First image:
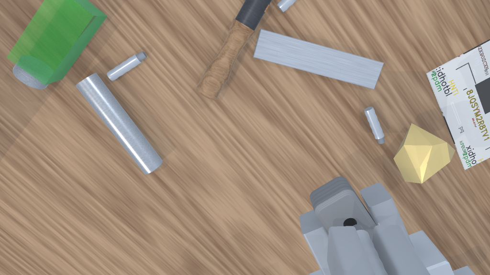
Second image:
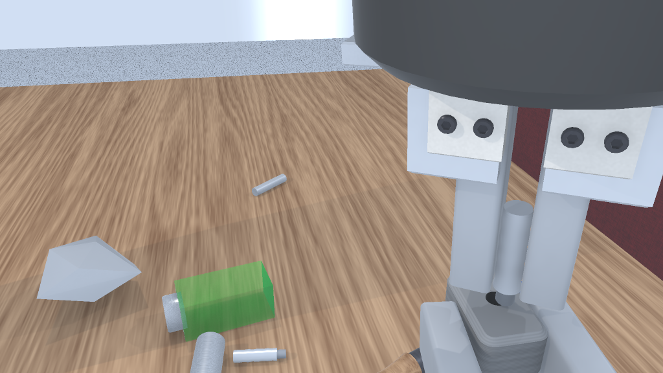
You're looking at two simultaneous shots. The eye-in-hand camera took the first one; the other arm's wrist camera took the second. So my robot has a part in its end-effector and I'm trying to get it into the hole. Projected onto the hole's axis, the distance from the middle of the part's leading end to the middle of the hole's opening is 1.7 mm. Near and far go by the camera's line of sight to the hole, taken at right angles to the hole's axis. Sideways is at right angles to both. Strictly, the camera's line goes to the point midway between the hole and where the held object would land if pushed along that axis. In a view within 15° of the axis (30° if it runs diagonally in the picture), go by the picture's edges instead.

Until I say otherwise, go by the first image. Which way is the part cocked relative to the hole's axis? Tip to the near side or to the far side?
Near side

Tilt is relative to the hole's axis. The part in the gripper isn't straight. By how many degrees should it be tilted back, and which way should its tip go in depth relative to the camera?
3°, tip away from the camera

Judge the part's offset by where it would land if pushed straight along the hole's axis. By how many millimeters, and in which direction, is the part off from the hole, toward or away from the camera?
3 mm away from the camera

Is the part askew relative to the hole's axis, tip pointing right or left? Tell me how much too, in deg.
Right, 2°

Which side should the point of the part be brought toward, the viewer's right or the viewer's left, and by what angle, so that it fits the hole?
The viewer's left, 2°

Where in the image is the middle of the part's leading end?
(356, 229)

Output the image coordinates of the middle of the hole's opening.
(350, 223)

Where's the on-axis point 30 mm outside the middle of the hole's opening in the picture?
(370, 266)

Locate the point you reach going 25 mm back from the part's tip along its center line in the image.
(373, 267)

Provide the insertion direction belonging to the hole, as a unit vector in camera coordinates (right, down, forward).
[0.01, -0.33, 0.94]

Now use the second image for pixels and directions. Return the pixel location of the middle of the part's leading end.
(504, 299)

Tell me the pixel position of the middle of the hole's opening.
(496, 298)

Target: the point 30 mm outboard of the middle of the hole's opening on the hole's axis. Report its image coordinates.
(508, 217)

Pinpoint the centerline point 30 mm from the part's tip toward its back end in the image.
(516, 220)

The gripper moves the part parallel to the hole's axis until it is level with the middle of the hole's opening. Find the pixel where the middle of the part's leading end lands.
(504, 304)

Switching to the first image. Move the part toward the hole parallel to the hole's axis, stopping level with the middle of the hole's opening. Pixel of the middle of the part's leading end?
(355, 227)

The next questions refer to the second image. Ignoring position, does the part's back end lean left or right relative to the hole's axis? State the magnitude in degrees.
Left, 1°
